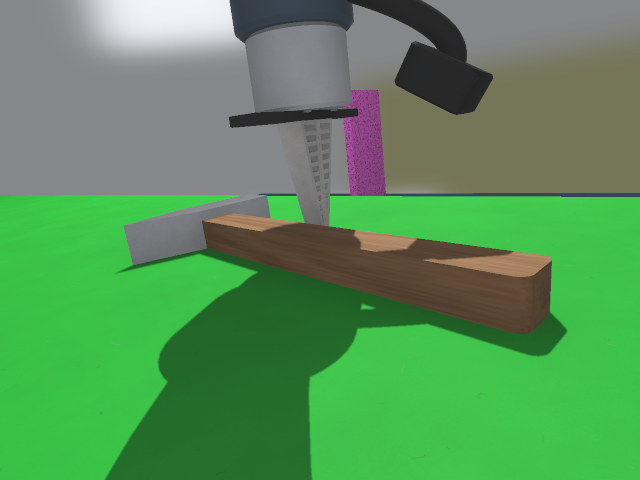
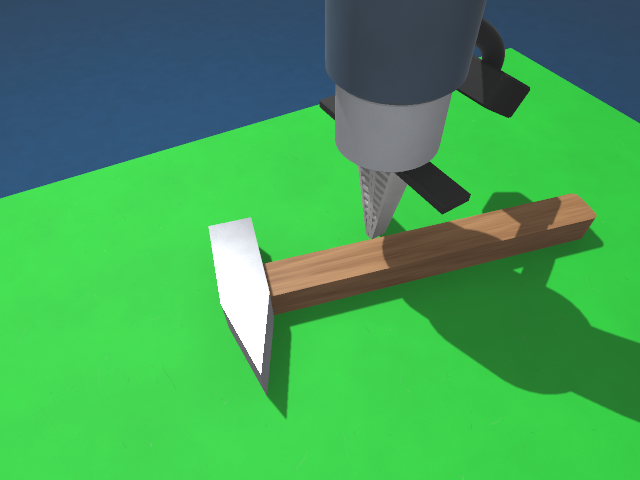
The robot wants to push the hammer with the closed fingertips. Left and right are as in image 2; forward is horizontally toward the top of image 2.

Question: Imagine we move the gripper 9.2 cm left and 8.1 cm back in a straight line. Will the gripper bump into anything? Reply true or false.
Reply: true
